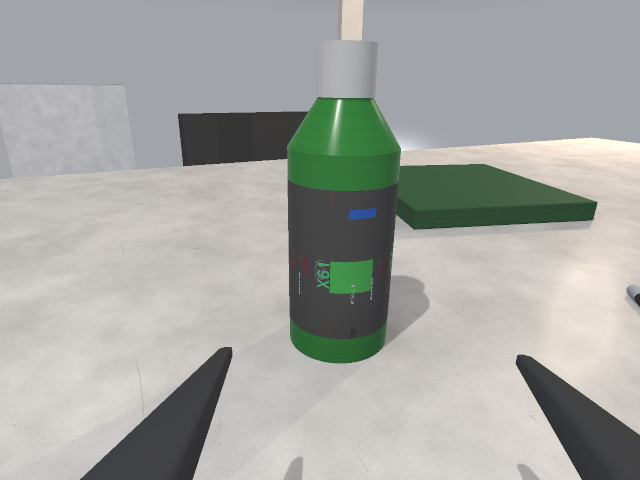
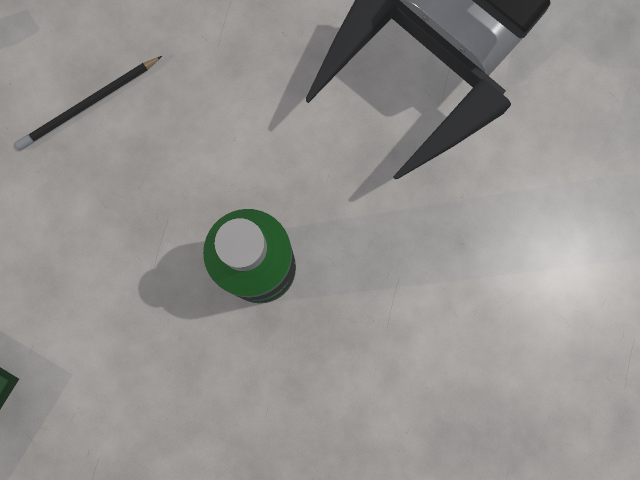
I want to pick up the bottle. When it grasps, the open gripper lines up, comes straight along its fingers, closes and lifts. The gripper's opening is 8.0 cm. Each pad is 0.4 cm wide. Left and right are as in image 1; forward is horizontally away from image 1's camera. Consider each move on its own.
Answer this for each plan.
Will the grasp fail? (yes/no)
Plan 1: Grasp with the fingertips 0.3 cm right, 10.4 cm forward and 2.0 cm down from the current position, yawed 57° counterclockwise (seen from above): no
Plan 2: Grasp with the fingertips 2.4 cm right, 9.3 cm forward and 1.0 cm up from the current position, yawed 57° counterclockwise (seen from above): yes
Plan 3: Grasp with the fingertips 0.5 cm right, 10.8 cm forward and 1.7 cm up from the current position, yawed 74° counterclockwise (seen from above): no
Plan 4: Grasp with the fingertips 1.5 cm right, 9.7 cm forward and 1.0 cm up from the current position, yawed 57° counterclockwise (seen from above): yes
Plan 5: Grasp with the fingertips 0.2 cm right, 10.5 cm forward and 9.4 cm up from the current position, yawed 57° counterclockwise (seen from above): yes
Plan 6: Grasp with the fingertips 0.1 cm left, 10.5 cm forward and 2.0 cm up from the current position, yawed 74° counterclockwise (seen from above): no
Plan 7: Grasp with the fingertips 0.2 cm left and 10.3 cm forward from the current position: no
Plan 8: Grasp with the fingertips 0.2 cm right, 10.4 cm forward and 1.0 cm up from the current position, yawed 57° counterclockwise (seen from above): no
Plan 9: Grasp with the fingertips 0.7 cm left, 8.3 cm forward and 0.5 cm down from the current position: yes
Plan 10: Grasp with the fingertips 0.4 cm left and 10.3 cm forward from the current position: no
